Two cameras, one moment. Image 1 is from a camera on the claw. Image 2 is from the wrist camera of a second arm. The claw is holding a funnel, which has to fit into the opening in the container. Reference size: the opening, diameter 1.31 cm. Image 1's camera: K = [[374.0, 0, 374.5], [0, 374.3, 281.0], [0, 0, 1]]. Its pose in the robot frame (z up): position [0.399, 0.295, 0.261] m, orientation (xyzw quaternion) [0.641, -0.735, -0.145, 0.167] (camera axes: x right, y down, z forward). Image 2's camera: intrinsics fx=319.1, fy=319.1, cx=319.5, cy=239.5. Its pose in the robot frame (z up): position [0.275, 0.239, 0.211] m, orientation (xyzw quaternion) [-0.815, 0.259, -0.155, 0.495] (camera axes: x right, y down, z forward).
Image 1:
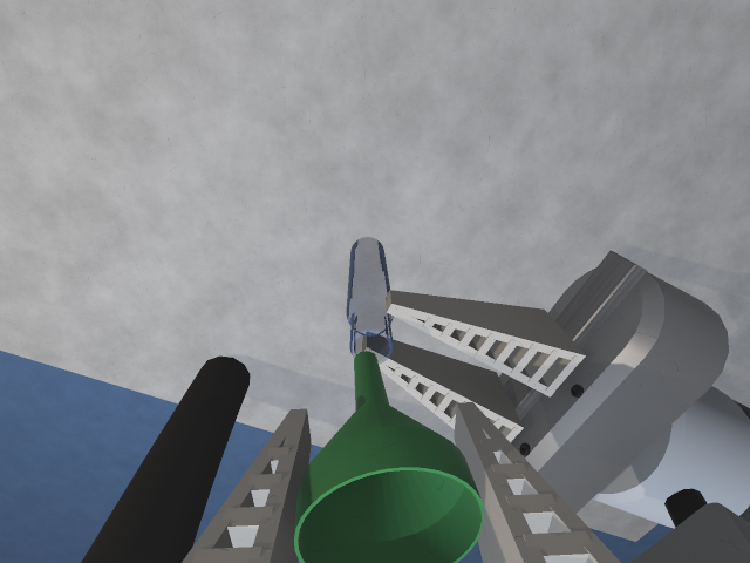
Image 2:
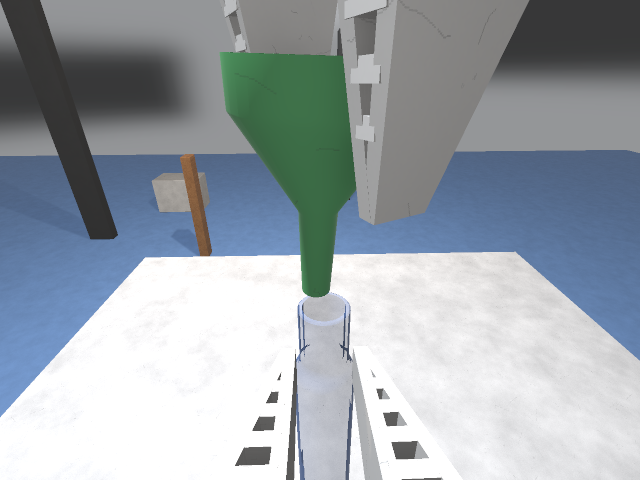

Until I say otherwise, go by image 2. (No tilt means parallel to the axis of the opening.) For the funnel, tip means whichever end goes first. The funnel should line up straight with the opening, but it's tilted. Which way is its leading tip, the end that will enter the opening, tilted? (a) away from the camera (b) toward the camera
a
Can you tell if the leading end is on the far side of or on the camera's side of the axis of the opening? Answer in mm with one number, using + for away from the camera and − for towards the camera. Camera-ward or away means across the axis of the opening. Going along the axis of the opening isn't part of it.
1
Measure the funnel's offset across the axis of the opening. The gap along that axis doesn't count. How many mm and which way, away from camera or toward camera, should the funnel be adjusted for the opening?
1 mm toward the camera.
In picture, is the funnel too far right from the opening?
No
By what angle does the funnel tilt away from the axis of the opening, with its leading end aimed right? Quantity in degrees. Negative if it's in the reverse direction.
-2
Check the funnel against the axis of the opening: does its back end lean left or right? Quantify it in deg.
right, 2°
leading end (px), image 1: (365, 360)
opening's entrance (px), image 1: (371, 348)
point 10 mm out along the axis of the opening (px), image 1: (372, 365)
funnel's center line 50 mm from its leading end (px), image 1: (385, 494)
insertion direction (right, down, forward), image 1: [-0.03, -0.42, 0.91]
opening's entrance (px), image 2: (324, 306)
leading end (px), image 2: (316, 288)
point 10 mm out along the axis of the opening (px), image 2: (323, 278)
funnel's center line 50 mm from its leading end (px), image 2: (321, 104)
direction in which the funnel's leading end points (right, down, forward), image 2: [-0.03, 0.86, 0.50]
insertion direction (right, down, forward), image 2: [0.01, 0.90, 0.44]
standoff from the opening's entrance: 6 mm
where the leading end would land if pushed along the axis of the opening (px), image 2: (316, 303)
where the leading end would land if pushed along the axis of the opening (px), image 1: (365, 351)
